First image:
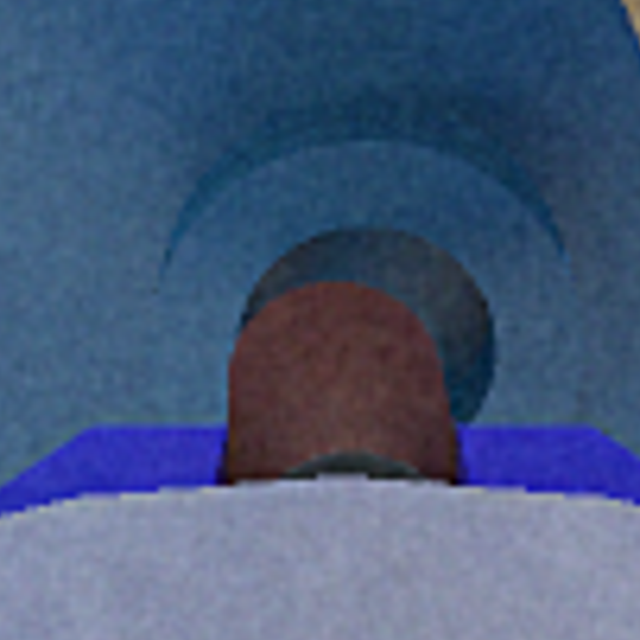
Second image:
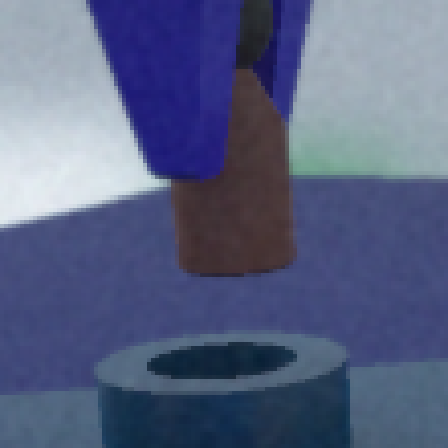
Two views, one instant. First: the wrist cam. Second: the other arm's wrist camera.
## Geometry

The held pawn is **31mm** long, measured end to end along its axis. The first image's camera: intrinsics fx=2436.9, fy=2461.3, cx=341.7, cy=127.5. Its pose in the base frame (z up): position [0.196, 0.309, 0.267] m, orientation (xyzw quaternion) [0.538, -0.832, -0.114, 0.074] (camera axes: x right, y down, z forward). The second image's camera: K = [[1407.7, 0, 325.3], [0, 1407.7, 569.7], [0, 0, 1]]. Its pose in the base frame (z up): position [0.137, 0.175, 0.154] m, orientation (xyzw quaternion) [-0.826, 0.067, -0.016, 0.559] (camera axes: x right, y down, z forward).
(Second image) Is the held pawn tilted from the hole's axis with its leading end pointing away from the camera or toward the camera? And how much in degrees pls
2.0° away
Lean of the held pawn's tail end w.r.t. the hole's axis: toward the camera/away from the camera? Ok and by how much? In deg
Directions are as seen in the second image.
2.0° toward
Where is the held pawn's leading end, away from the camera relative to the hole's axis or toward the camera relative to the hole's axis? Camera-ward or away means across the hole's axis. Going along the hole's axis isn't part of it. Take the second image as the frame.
away
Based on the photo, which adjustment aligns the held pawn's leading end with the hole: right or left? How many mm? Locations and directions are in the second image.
2.6 mm left
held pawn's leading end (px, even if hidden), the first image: [334, 381]
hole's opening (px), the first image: [366, 351]
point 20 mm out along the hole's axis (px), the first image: [369, 476]
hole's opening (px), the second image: [221, 360]
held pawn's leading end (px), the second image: [238, 264]
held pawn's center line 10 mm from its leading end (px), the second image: [230, 172]
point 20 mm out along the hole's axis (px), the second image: [207, 177]
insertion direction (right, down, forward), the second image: [0.05, 0.93, 0.38]
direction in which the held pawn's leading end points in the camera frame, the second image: [0.06, 0.91, 0.41]
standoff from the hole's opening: 10.3 mm
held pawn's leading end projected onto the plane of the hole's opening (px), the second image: [244, 356]
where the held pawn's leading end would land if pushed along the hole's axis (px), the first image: [334, 322]
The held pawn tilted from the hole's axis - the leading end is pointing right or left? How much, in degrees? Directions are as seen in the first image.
2.2° left
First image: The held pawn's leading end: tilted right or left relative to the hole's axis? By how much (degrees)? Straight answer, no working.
2.2° left
